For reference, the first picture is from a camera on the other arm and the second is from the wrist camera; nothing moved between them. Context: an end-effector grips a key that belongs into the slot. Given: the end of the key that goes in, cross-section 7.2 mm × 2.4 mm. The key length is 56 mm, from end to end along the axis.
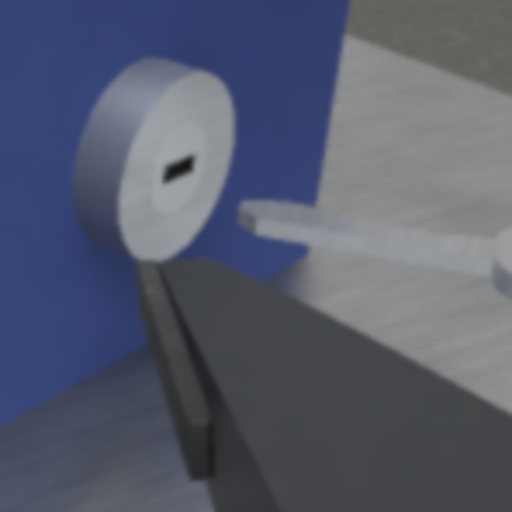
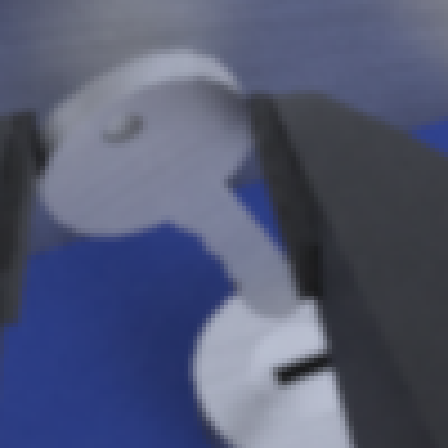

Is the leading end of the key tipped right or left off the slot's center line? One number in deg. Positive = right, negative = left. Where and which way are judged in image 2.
19
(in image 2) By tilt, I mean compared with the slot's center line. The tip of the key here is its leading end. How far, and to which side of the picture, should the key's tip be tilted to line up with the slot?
19° to the left
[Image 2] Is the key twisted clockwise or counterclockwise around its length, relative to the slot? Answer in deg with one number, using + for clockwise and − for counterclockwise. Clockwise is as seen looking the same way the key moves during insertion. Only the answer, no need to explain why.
-2
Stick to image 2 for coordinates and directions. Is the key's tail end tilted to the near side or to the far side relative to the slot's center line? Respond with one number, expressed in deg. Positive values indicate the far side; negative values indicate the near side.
-10
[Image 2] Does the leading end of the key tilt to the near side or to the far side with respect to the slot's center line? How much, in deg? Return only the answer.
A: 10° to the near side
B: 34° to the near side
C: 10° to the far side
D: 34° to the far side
C
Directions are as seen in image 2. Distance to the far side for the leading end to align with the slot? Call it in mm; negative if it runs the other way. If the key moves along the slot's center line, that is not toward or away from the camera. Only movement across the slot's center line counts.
-3
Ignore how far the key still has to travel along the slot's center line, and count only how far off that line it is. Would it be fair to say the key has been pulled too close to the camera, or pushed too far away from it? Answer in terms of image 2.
pushed
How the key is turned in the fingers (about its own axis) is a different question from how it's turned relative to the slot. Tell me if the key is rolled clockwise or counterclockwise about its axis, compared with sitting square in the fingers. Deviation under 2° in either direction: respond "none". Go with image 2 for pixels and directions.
counterclockwise
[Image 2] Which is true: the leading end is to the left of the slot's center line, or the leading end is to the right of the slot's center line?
left
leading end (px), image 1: (240,212)
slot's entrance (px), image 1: (178,168)
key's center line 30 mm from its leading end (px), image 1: (462,251)
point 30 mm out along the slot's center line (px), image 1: (369,235)
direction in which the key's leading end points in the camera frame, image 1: [-0.94, -0.19, 0.27]
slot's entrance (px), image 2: (303,368)
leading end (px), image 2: (286,307)
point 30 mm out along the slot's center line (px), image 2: (311,238)
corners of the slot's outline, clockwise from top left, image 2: (271,369), (326,349), (335,368), (279,388)
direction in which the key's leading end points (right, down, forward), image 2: [0.40, 0.45, 0.80]
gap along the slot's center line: 10 mm
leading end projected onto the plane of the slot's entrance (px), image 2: (285,348)
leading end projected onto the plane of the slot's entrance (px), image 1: (179,190)
